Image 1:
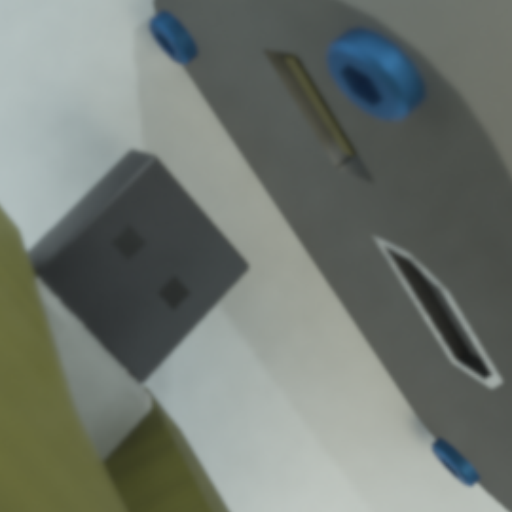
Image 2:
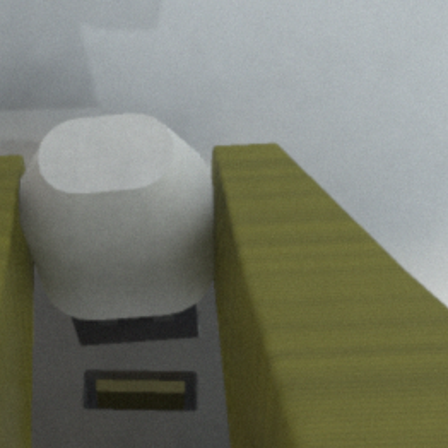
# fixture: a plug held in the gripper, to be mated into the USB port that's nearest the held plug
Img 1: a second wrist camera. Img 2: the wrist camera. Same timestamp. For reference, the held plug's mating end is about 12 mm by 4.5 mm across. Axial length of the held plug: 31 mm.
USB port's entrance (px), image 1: (318,116)
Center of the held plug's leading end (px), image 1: (191,205)
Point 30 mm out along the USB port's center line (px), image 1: (4,374)
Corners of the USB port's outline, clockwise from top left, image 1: (261,48), (297,54), (377,185), (336,168)
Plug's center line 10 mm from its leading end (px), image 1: (99,301)
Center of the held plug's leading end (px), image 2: (139,322)
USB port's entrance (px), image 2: (140,390)
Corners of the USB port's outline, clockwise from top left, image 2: (84,369), (197,371), (197,411), (82,409)
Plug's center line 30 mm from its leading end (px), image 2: (107,161)
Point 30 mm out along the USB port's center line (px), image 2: (136,231)
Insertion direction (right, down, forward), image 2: [0.05, 0.54, 0.84]
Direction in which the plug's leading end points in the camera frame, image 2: [0.12, 0.45, 0.88]
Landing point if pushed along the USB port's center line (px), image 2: (140,375)
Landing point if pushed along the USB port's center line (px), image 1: (305,112)
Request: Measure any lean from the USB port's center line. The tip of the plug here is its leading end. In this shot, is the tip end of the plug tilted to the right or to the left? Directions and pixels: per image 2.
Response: It's tilted to the right.
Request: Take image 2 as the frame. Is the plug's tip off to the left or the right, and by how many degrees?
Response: The right, 4°
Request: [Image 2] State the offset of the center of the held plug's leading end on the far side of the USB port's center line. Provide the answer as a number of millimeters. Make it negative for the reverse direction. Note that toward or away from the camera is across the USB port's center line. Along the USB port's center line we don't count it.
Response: +1.7
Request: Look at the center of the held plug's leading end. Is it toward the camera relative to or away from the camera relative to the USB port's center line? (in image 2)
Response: Away
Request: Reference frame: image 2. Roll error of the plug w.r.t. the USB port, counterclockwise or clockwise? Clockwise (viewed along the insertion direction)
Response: Counterclockwise
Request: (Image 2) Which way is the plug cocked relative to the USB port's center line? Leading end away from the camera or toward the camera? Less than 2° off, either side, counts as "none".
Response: Away
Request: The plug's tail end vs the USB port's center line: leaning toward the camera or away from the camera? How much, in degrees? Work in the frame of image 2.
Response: Toward, 6°
